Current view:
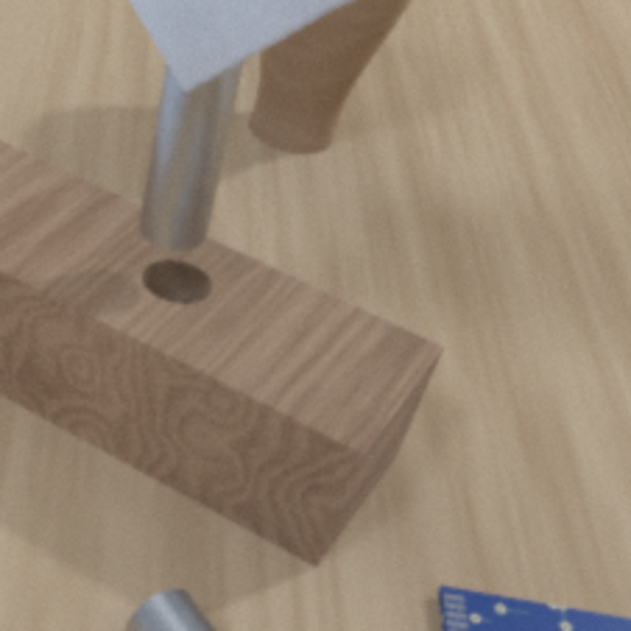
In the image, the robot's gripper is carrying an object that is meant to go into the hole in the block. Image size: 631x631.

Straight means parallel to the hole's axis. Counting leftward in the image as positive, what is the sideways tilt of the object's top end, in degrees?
2°
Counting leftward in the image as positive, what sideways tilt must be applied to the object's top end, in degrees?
-2°
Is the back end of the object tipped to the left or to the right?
left
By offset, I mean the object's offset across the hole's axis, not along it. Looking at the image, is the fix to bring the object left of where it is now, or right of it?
The fix is to bring it right.
